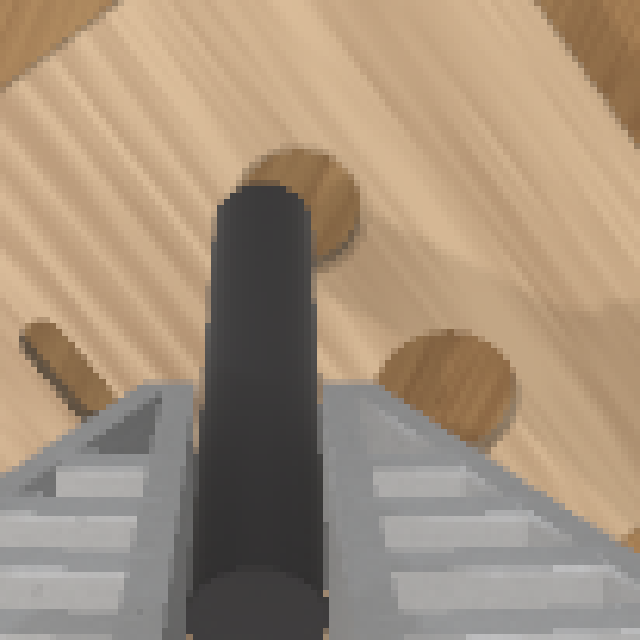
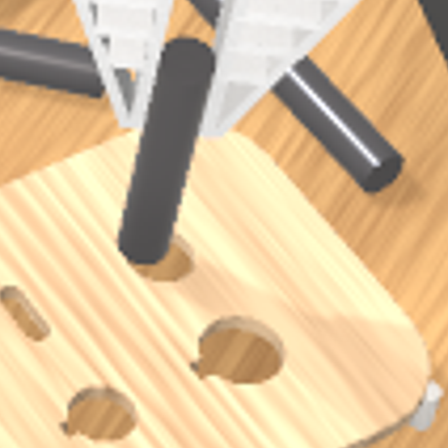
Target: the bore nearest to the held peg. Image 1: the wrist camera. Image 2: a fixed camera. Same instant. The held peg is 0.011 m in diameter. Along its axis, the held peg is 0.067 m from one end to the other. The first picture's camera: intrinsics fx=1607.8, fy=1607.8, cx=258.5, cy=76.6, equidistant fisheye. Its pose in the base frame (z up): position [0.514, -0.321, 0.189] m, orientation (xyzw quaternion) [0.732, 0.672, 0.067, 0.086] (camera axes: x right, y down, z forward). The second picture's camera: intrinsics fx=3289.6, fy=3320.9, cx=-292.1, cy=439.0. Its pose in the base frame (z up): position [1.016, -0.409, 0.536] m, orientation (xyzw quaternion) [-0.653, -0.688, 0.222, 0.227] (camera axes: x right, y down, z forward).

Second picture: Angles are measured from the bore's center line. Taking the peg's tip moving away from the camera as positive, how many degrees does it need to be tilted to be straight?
-10°

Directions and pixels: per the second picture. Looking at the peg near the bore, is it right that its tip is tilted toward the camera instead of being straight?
No

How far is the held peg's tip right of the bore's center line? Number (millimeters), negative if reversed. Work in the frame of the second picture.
-4.1

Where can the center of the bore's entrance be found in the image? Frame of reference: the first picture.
[299, 212]

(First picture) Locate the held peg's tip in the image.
[263, 226]

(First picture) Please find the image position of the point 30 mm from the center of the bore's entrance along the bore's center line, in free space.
[302, 304]

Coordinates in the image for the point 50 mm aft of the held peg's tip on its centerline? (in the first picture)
[258, 494]

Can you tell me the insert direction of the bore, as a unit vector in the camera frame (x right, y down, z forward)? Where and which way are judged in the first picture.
[0.02, -0.22, 0.98]

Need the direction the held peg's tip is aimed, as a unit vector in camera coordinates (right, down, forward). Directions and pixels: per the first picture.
[0.01, -0.38, 0.93]

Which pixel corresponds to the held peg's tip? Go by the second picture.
[143, 242]

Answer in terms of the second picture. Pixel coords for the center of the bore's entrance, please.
[161, 252]

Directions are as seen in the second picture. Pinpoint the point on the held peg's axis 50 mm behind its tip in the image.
[175, 108]

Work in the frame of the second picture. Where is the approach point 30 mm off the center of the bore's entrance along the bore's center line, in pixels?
[181, 155]

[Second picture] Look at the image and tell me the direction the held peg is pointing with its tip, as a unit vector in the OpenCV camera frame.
[-0.01, 0.46, 0.89]

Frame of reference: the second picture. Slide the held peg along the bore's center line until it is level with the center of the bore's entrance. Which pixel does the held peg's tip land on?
[141, 252]

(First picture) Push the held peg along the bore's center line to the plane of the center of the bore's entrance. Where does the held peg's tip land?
[263, 217]

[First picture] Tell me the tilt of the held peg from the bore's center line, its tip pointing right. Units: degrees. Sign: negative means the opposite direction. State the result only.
-1

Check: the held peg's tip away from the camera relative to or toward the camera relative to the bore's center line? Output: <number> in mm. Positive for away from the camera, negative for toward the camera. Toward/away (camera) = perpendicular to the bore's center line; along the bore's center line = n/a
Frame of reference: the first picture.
0.7

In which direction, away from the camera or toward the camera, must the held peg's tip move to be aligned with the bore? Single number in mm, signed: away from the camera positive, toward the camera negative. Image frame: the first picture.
-0.7
